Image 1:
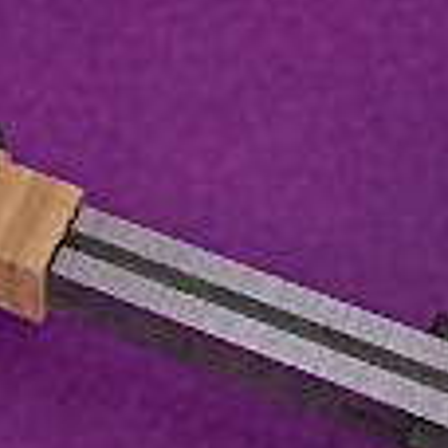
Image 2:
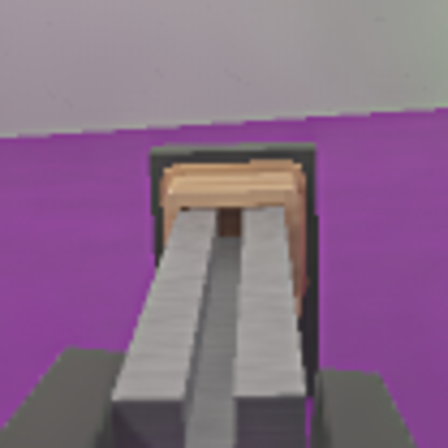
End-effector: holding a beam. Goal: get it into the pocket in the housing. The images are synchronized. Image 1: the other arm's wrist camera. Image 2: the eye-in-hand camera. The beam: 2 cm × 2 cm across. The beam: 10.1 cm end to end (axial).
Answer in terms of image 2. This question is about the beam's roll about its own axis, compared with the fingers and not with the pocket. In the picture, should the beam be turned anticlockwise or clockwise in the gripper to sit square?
clockwise
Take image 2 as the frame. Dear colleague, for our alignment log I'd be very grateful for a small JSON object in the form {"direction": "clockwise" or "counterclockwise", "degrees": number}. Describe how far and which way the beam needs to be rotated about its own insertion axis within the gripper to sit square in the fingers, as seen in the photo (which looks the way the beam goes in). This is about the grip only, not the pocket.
{"direction": "clockwise", "degrees": 7}
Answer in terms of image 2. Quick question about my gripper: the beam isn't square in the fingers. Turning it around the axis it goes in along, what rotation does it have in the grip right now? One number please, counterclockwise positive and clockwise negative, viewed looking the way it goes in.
7°
